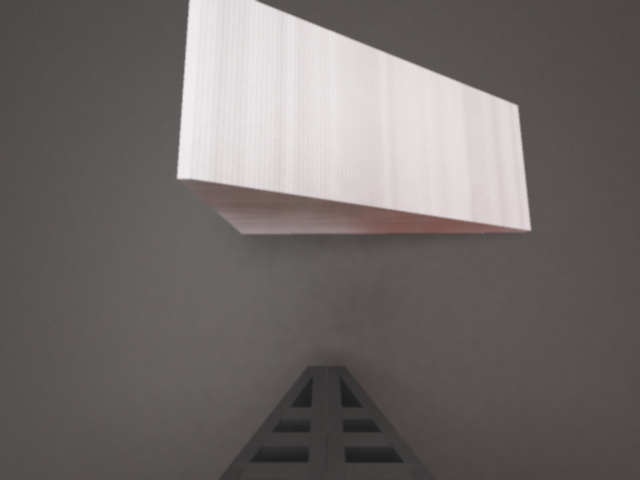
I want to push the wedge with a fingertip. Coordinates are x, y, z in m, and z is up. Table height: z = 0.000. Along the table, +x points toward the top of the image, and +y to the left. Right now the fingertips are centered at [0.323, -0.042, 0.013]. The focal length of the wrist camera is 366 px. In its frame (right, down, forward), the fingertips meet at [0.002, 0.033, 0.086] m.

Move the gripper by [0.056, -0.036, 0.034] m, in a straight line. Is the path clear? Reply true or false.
true

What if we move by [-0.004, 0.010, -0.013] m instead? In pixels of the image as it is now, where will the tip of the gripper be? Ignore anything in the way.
[289, 386]
